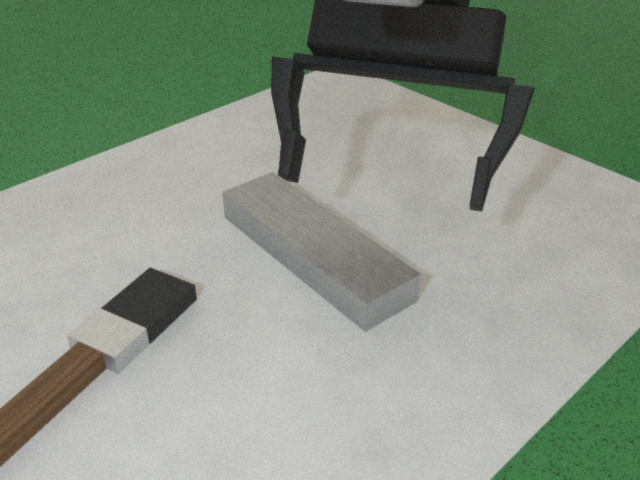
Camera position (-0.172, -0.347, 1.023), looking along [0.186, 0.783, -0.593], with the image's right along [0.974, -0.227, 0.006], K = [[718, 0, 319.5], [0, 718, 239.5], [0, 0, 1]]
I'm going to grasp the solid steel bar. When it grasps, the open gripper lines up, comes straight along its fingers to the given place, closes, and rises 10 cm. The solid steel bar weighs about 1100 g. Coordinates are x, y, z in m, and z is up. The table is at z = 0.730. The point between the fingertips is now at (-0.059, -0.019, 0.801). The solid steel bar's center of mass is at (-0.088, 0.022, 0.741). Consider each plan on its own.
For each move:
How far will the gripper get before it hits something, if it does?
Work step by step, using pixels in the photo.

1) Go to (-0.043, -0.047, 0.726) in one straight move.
Path of the gripper's tip: (379, 193) to (411, 319)
Height above the table: 0.071 m to -0.004 m
After 0.046 m, a finger hits the solid steel bar at (317, 252).
Answer: About 0.046 m

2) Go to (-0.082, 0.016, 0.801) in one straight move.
Path of the gripper's tip: (379, 193) to (325, 167)
Height above the table: 0.071 m to 0.071 m
Nothing is in the way.
Answer: All the way
